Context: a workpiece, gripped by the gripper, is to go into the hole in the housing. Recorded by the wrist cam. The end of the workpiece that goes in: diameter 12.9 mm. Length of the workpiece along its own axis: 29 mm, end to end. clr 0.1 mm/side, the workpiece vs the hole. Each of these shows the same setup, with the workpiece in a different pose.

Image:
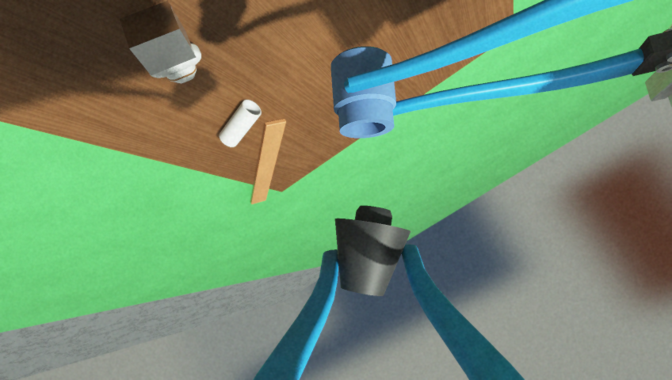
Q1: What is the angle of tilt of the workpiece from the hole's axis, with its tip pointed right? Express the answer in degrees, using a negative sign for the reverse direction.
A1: 14
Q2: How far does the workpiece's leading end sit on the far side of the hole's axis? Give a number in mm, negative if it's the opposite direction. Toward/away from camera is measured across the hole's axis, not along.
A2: 5.5
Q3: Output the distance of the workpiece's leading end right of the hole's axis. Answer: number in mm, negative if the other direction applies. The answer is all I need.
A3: 0.4
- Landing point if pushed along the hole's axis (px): x=368, y=134

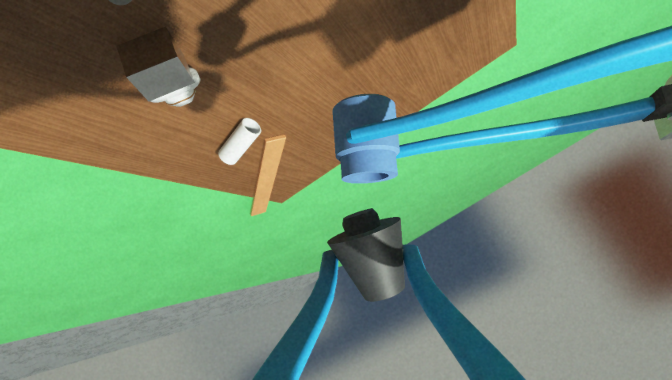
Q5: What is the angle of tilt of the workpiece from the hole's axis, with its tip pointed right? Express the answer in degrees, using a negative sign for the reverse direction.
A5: -14
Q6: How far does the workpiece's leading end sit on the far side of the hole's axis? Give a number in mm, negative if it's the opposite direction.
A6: 3.0
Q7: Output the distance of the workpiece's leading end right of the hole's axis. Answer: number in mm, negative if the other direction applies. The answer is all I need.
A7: -5.0
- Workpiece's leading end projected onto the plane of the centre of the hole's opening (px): x=355, y=180

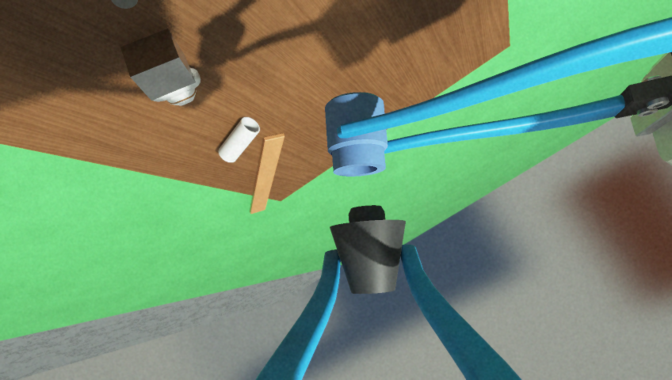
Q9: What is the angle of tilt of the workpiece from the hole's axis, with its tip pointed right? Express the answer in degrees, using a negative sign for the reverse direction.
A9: 0
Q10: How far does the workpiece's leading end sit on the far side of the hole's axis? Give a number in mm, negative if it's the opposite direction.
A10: -1.8
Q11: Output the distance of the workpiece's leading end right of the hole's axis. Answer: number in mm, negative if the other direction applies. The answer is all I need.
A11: 1.2
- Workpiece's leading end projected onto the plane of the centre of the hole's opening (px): x=362, y=168

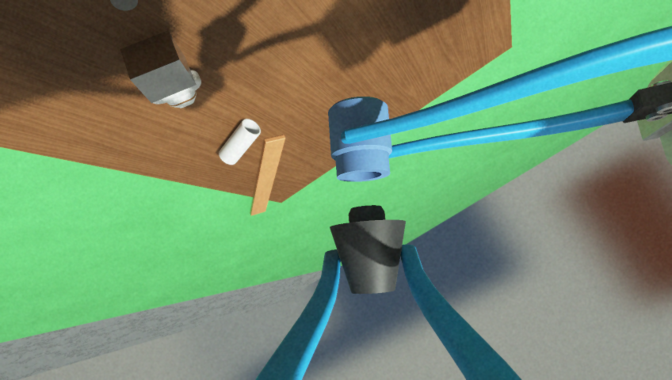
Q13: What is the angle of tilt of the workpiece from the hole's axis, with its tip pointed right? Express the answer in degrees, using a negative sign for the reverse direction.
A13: 0
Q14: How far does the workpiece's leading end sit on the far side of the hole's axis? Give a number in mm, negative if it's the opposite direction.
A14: 0.0
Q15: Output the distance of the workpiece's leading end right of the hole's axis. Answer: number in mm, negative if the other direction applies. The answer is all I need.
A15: 0.0
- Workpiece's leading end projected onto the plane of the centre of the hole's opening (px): x=363, y=176

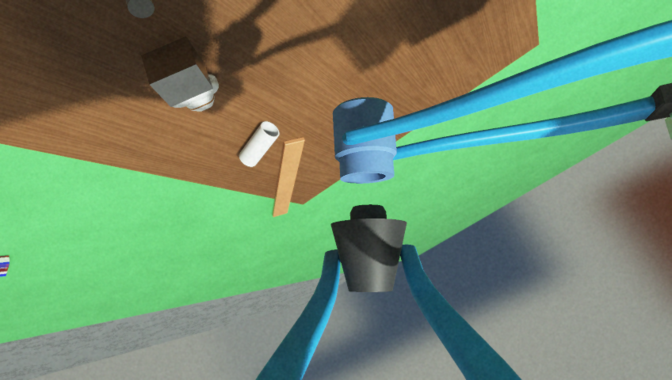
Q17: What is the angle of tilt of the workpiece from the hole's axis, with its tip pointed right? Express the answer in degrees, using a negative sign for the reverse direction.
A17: 2
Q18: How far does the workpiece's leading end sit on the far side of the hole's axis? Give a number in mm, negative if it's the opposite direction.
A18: 2.0
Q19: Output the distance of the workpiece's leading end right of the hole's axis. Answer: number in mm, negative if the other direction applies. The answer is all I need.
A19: -0.5
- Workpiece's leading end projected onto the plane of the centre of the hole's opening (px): x=366, y=179

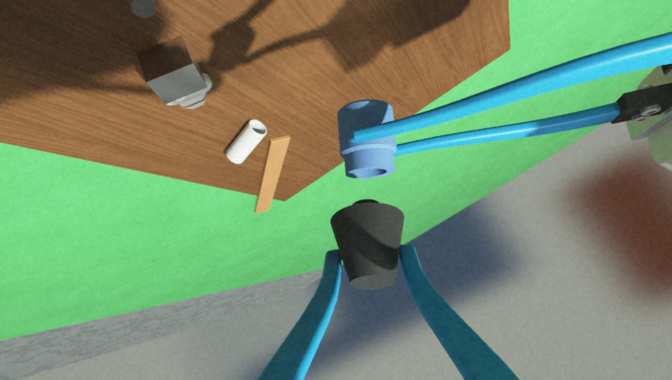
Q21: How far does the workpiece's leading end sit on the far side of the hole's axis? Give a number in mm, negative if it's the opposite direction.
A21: -4.8
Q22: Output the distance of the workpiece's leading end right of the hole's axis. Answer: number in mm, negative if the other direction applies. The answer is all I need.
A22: -2.7
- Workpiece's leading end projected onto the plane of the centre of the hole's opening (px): x=362, y=170

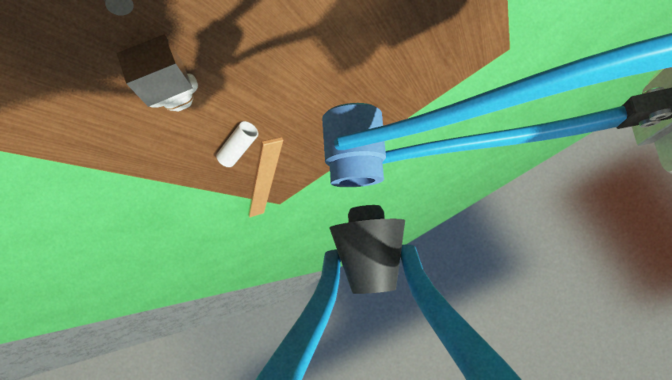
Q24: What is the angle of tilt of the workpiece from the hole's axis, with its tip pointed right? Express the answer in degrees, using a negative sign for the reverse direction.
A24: -1
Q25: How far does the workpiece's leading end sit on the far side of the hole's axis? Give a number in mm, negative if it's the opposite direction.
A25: -0.2
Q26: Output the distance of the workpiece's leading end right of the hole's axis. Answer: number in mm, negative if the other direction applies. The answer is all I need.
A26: 2.1
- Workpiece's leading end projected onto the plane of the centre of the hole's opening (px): x=363, y=181

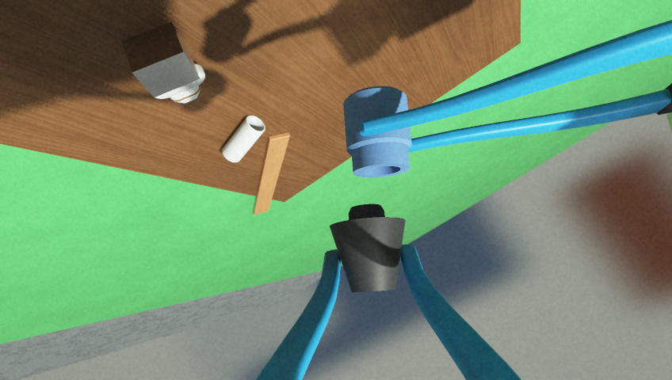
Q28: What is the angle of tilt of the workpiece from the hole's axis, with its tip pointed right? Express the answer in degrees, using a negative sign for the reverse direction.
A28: 0
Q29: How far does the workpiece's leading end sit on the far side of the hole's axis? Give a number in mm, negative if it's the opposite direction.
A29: 8.4
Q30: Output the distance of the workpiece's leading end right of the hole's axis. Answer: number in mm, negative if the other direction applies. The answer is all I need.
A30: -6.4
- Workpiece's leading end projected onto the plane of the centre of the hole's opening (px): x=363, y=177
